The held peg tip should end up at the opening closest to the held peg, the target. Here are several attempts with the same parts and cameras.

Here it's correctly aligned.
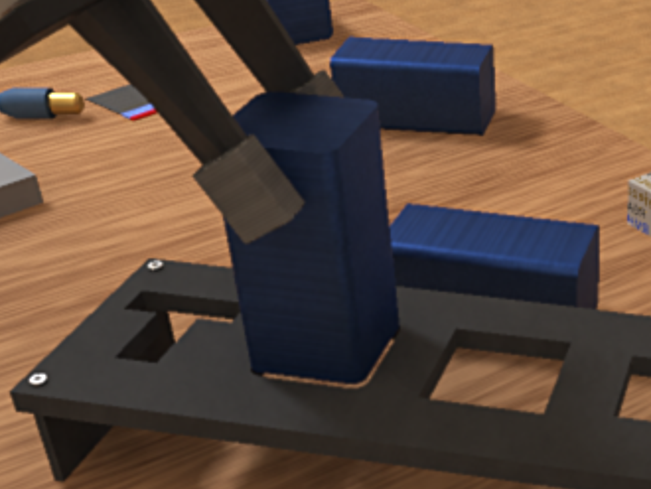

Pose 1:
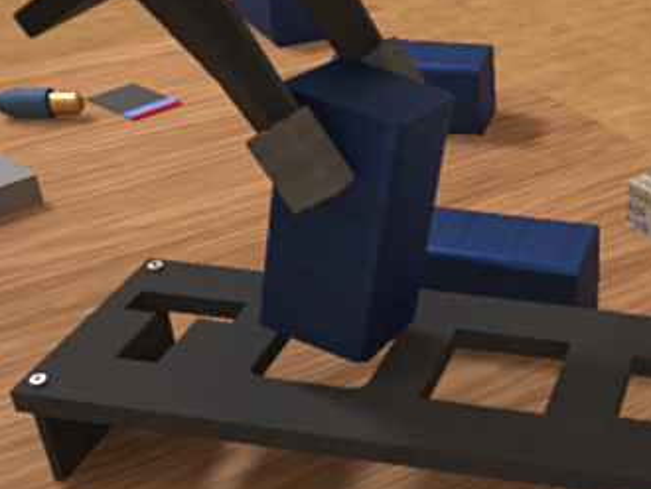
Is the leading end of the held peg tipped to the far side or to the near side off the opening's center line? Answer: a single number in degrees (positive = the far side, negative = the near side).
0
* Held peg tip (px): [338, 319]
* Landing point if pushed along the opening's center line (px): [342, 347]
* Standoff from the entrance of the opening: 9.5 mm
